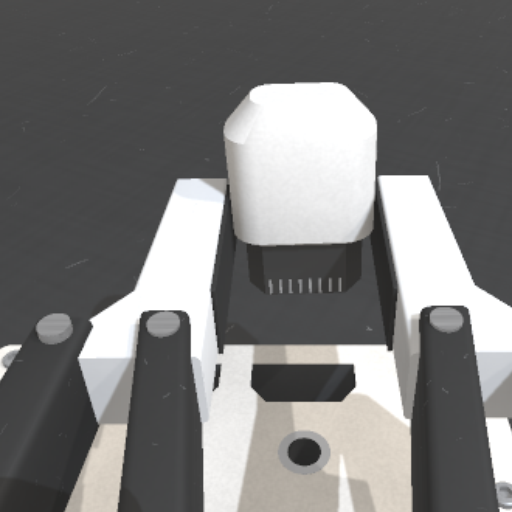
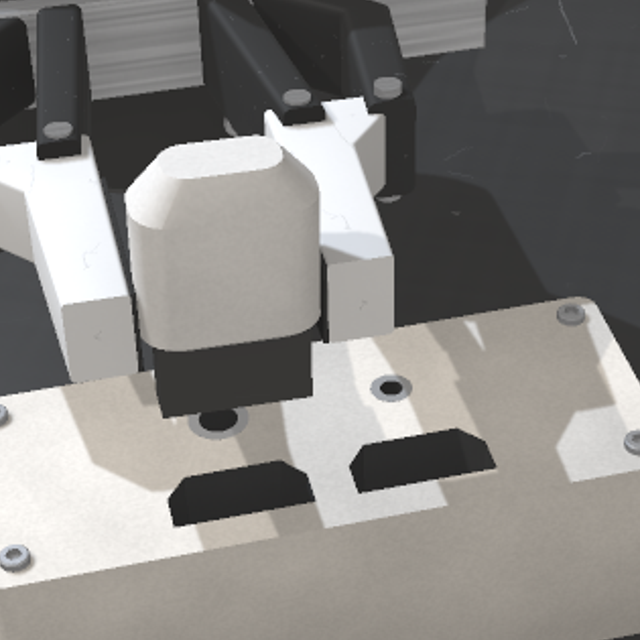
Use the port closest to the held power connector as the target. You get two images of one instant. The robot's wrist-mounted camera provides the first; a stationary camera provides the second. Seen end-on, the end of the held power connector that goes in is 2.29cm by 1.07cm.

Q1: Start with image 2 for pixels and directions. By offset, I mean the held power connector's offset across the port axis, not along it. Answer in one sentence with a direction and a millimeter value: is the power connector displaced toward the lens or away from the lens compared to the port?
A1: It is displaced 4.4 mm toward the lens.

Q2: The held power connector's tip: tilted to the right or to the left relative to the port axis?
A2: left

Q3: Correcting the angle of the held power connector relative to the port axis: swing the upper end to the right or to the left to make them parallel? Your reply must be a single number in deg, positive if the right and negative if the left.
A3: -1.9

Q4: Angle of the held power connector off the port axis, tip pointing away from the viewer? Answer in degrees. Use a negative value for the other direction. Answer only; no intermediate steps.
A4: -1.3

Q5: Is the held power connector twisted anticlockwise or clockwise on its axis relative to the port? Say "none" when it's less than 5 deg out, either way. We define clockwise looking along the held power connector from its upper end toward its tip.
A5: none
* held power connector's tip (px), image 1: (305,277)
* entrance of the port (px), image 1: (303,382)
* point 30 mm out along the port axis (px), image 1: (304,276)
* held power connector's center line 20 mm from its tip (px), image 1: (302,195)
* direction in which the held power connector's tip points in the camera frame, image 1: [0.03, 0.83, 0.56]
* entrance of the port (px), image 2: (238,491)
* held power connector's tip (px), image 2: (231,387)
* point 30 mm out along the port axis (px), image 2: (225,349)
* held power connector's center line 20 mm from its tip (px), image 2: (226,280)
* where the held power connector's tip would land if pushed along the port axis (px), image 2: (242,509)
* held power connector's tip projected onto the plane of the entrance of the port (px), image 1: (304,367)
